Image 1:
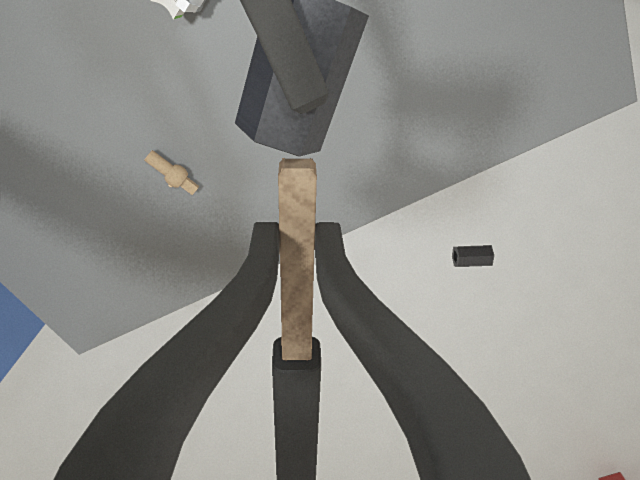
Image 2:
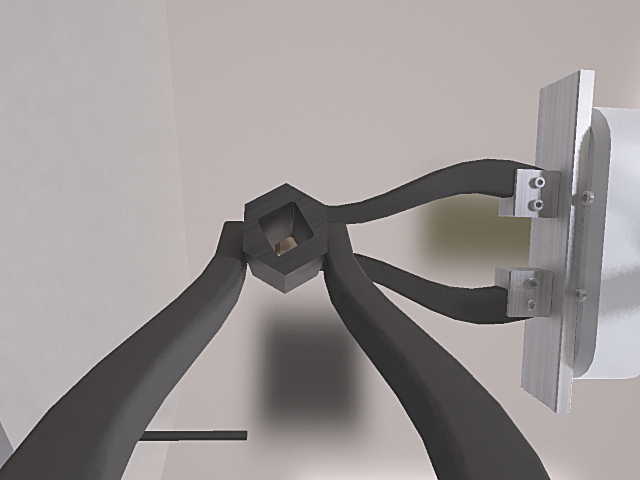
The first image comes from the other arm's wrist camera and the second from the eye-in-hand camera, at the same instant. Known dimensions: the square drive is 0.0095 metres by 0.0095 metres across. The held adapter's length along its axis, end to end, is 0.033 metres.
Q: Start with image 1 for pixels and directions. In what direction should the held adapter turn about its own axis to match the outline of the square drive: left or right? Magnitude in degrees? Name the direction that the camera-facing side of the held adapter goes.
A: 30° left
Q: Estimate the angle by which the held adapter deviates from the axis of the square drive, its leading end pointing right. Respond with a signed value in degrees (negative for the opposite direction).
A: -18
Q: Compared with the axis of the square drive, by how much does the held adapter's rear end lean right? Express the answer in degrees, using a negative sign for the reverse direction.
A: 18
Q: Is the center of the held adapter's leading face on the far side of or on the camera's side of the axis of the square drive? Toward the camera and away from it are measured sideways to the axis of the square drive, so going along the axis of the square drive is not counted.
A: Far side
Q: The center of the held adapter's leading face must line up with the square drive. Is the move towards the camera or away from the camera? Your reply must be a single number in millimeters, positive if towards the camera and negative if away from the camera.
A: 2.1
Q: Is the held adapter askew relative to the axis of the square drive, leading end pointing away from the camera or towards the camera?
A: Towards
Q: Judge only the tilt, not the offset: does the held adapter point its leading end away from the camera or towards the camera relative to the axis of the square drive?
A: Towards
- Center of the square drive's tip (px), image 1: [297, 163]
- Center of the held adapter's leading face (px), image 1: [278, 138]
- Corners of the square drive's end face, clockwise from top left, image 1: [282, 157], [312, 157], [313, 169], [281, 169]
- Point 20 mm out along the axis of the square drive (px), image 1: [297, 80]
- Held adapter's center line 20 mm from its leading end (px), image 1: [303, 55]
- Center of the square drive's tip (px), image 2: [290, 240]
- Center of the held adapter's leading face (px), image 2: [285, 257]
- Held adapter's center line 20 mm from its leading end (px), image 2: [285, 241]
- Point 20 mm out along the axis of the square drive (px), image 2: [297, 245]
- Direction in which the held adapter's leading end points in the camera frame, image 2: [-0.08, 0.24, 0.97]
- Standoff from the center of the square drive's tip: 5.7 mm
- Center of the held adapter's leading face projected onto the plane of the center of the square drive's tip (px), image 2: [284, 255]
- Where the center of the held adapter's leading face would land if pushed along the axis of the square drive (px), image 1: [278, 160]
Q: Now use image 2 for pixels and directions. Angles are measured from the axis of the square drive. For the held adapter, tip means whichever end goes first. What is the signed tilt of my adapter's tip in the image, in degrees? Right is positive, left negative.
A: 4°
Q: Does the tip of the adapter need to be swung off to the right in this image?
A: No.
